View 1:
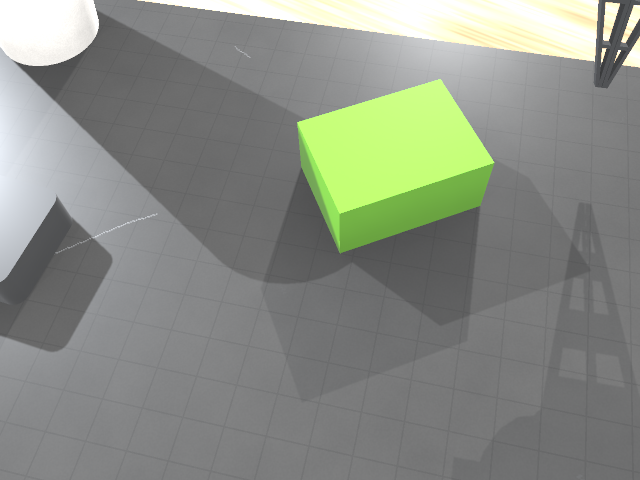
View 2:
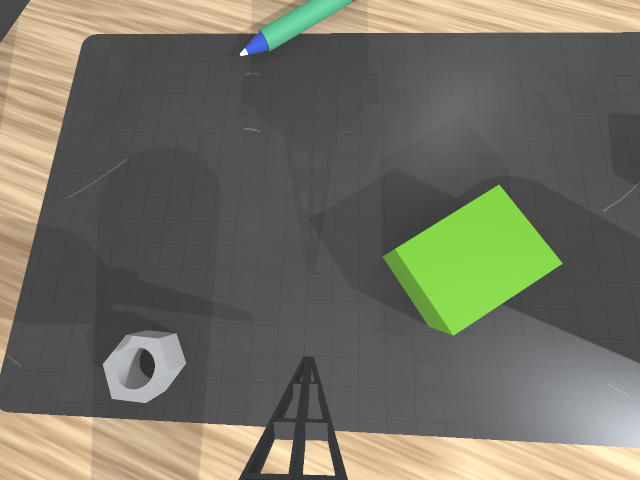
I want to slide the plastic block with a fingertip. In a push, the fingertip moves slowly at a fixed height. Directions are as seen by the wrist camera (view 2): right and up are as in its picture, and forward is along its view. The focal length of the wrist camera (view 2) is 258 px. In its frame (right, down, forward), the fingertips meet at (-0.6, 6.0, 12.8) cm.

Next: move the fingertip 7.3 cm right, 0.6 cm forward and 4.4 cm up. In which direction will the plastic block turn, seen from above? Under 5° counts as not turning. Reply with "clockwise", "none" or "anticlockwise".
none

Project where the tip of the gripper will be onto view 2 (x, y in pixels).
(448, 270)

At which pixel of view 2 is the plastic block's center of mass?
(462, 259)

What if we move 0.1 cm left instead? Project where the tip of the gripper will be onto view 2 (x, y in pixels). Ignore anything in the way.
(306, 360)

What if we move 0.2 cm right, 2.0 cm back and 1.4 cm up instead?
(310, 348)

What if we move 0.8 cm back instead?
(307, 368)

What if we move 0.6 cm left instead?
(297, 360)

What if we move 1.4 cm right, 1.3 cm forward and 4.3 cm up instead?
(335, 271)

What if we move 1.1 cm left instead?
(286, 360)

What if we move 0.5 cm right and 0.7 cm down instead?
(318, 374)
